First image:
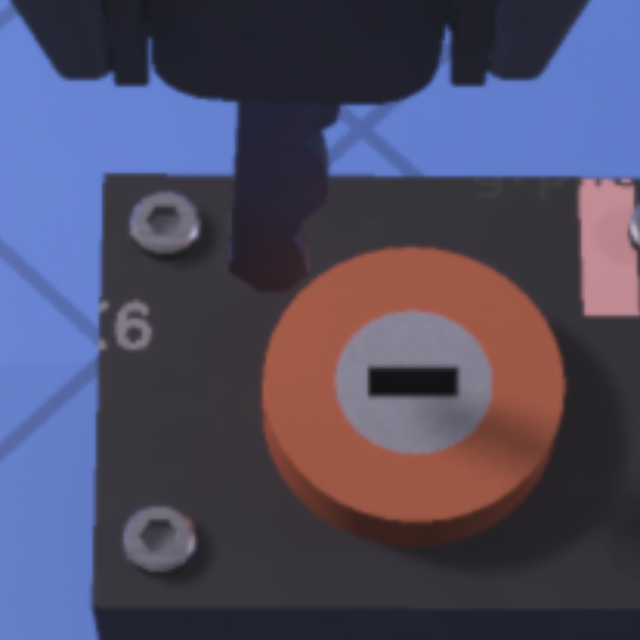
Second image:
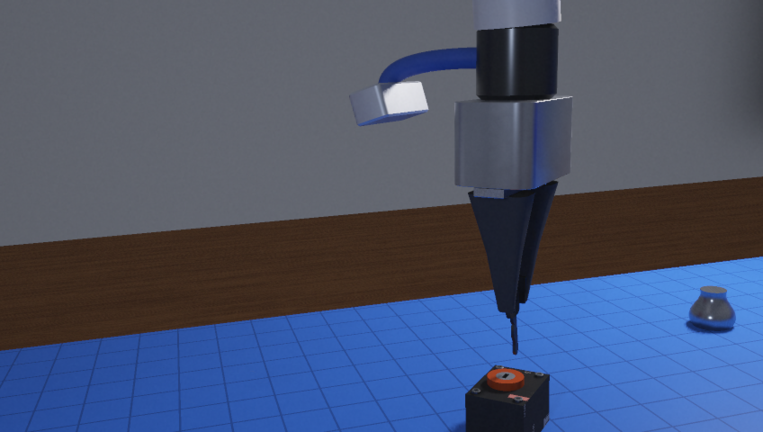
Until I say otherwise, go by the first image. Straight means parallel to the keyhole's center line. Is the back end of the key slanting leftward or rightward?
It slants rightward.
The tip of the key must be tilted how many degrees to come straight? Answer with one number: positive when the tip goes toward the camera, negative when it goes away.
+2.0°
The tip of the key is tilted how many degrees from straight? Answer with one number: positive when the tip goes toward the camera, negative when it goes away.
-2.0°
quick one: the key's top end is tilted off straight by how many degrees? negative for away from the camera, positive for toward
+2.0°
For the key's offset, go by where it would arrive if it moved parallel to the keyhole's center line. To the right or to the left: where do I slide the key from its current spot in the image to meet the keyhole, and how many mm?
To the right, 12 mm
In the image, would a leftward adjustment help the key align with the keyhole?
No
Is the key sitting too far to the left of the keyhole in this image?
Yes
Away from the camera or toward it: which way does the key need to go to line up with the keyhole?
toward
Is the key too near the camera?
No
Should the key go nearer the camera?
Yes
